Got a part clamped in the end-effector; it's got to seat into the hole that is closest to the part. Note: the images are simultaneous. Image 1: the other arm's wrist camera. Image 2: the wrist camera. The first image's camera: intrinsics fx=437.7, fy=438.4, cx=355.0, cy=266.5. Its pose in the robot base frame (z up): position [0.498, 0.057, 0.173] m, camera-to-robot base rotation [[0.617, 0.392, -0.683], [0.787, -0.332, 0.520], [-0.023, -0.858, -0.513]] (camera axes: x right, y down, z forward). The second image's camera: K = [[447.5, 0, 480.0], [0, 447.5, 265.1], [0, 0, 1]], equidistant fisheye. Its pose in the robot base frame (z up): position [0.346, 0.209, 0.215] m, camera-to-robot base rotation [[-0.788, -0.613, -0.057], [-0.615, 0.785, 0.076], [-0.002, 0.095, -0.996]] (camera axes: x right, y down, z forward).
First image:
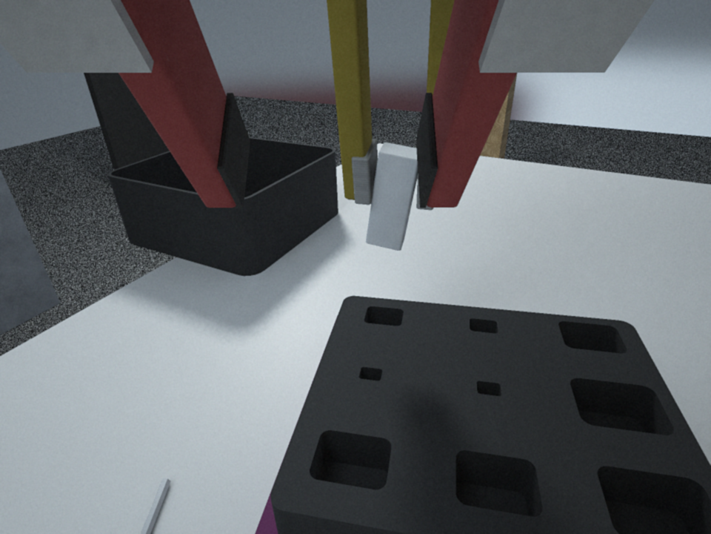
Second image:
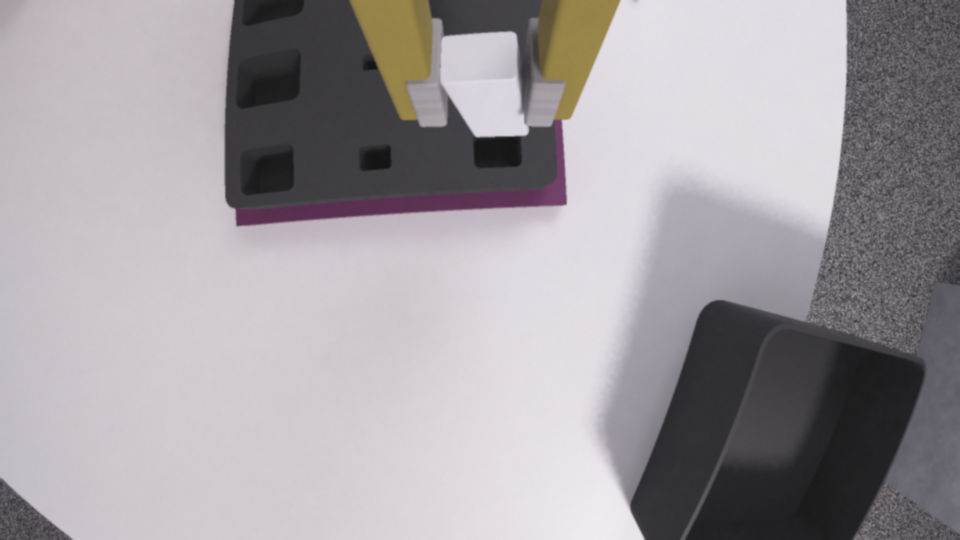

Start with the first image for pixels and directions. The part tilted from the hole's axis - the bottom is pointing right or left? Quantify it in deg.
Left, 7.9 degrees
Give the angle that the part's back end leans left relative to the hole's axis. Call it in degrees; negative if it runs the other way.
-7.9
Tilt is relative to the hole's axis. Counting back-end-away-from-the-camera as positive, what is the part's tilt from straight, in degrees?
-5.9 degrees
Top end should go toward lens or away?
away
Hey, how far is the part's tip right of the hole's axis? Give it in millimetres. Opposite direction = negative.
0
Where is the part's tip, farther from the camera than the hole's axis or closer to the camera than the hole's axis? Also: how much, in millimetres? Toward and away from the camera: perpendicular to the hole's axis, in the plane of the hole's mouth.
Closer, 3 mm
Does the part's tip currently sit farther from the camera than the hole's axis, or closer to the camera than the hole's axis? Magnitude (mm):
Closer, 3 mm
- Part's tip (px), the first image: (385, 240)
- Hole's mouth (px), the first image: (383, 315)
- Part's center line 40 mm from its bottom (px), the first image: (399, 161)
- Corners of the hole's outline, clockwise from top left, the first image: (368, 305), (404, 309), (401, 326), (363, 322)
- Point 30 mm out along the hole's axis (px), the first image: (384, 267)
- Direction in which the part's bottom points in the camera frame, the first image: [-0.11, 0.79, 0.60]
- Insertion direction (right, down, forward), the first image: [0.02, 0.86, 0.51]
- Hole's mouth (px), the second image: (497, 149)
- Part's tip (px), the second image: (500, 117)
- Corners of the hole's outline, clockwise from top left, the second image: (472, 132), (520, 130), (522, 166), (474, 168)
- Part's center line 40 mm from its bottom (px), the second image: (480, 65)
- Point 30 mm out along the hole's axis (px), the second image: (500, 135)
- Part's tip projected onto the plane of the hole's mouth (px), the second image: (496, 143)
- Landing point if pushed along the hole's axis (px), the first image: (384, 318)
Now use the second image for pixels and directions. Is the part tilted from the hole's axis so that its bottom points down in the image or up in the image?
Down
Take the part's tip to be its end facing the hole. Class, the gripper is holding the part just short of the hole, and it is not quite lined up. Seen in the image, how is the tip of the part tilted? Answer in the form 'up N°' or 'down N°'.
down 4.4°
